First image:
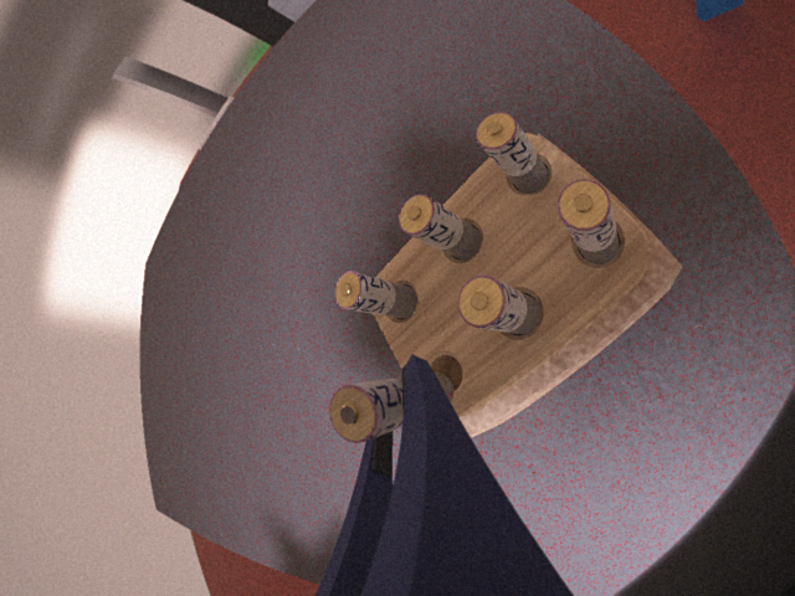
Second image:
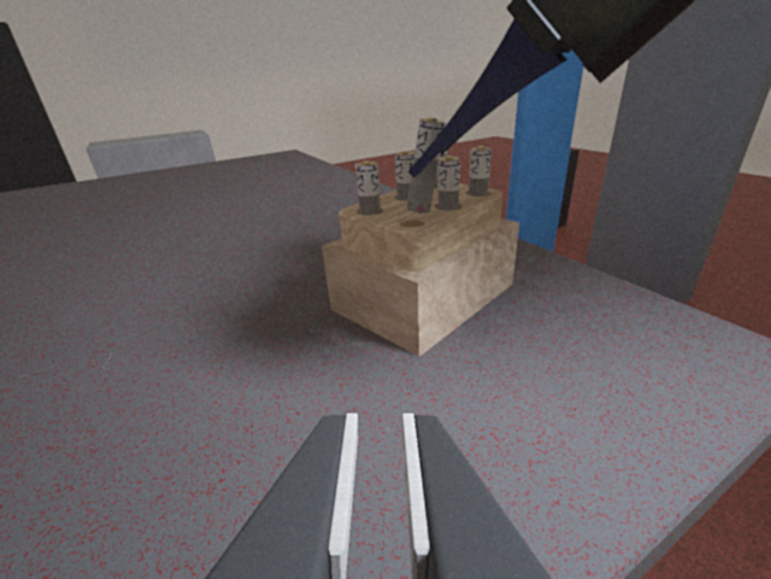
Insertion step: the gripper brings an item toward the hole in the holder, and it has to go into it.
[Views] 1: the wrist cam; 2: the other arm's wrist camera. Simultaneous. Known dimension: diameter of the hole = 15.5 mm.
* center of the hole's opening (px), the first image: [443, 374]
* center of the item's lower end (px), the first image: [435, 391]
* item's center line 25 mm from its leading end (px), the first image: [402, 400]
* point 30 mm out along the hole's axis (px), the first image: [393, 378]
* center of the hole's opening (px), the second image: [412, 221]
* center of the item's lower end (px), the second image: [418, 209]
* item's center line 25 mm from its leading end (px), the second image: [425, 167]
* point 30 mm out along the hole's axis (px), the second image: [411, 173]
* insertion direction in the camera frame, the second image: [0.05, 0.87, 0.49]
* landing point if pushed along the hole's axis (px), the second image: [418, 224]
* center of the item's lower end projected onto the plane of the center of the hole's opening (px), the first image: [448, 389]
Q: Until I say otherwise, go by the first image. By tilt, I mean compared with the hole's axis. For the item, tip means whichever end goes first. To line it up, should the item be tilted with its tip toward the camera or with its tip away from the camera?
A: Tilt it 9° with its tip toward the camera.
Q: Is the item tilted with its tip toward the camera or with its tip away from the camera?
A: It's tilted 9° with its tip away from the camera.
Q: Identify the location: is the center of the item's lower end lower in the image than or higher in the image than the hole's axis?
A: lower
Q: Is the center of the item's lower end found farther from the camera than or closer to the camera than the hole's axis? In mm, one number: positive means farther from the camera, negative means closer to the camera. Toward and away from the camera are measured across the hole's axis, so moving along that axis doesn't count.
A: -2
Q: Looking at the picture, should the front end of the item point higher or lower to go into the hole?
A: lower
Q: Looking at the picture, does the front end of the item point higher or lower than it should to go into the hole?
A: higher
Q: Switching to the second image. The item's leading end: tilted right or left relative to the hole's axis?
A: left
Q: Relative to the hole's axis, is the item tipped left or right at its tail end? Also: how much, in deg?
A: 10° right
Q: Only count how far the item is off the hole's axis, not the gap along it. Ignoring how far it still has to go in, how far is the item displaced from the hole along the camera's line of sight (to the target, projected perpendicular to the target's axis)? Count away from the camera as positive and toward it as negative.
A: -5 mm
